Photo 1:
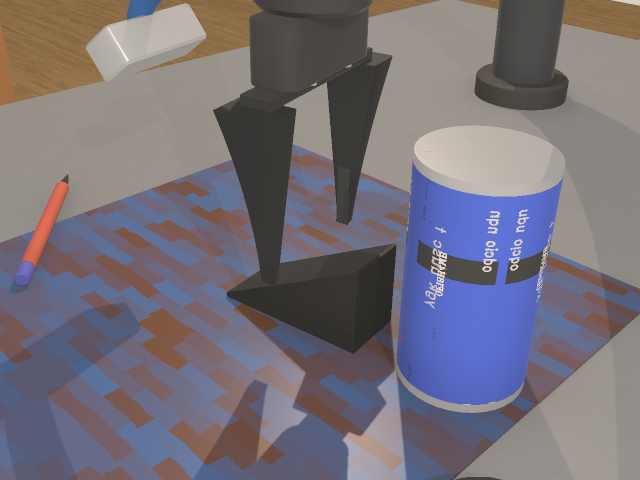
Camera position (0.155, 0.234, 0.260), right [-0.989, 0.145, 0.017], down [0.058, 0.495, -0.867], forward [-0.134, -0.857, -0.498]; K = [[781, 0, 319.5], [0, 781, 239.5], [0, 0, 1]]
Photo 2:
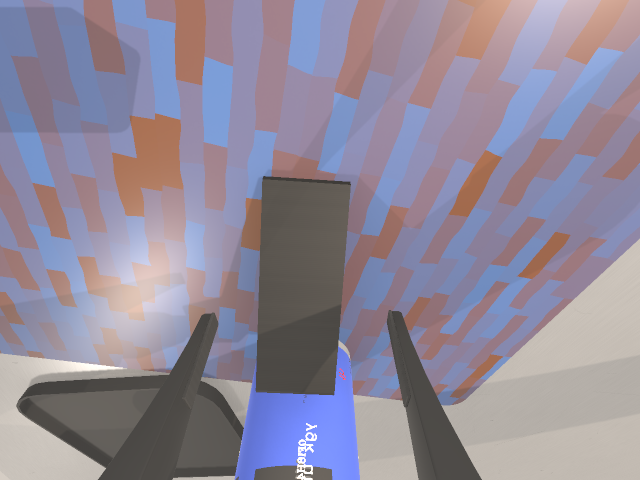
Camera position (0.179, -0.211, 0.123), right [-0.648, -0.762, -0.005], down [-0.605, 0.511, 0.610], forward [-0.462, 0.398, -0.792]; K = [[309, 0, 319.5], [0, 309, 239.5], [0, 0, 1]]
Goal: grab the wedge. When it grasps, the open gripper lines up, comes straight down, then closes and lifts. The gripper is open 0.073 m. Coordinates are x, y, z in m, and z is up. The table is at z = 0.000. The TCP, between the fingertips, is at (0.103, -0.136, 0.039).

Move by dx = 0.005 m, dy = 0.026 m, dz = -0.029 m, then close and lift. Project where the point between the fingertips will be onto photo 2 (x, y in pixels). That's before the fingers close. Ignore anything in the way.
(261, 289)

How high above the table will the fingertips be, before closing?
0.010 m

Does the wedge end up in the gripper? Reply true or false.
false
